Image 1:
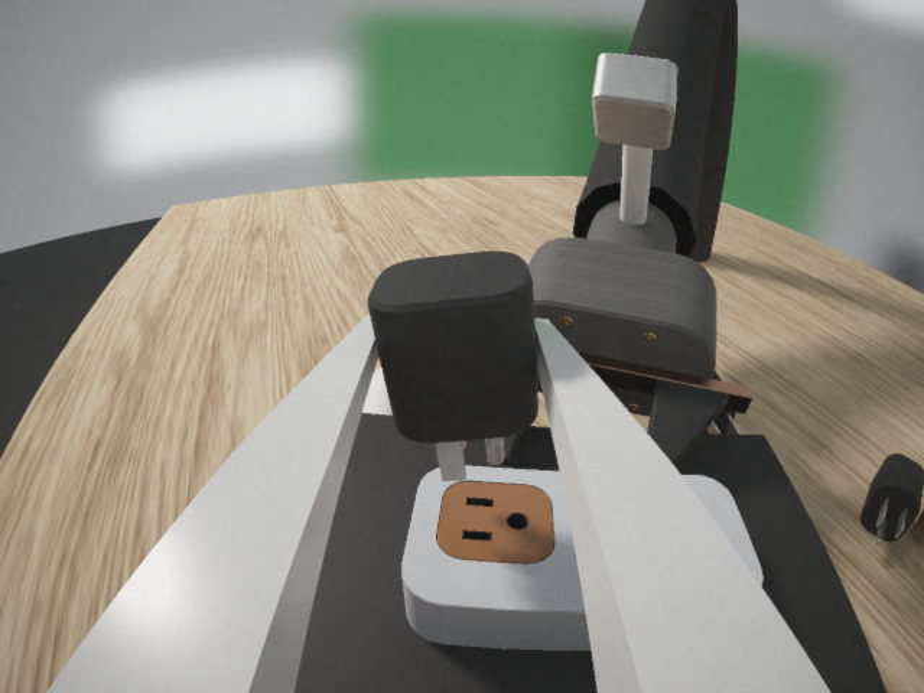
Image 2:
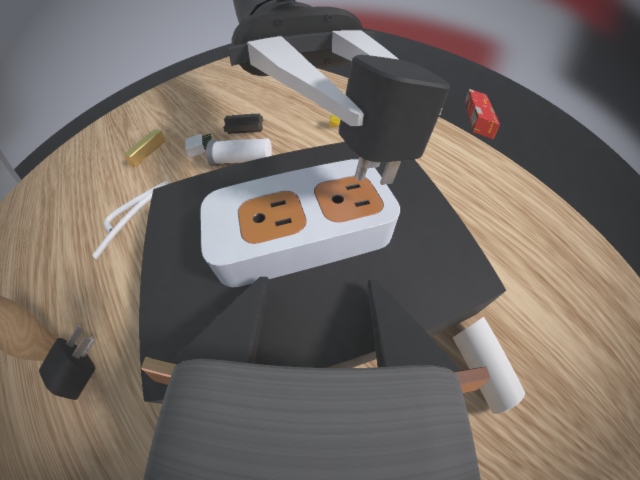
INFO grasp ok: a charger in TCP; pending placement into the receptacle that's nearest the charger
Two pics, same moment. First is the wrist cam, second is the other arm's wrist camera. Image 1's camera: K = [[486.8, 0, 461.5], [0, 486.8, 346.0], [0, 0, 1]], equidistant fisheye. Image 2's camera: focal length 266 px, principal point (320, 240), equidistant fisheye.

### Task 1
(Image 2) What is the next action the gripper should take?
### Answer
Tilt the charger's upper end 7° left and 4° closer to the camera, pivoting on its tip. Twist it 4° clockwise, as seen from its upper end. Shift the charger 9.3 mm left and 1.4 mm farther from the camera. Then push it straight in.
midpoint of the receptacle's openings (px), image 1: (496, 519)
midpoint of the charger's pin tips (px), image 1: (474, 461)
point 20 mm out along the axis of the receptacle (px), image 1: (502, 469)
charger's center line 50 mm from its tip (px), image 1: (451, 287)
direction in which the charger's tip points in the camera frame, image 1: [0.11, 0.87, 0.48]
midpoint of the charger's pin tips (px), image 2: (370, 176)
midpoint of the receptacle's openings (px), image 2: (348, 196)
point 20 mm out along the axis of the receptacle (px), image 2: (351, 166)
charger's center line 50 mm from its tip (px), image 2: (400, 75)
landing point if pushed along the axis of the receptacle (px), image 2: (366, 201)
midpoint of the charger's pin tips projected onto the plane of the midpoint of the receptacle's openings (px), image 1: (471, 503)

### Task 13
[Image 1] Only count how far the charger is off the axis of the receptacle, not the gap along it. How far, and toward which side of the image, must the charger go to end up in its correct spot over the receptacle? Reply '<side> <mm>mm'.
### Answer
right 7.7mm

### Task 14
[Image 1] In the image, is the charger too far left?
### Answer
Yes
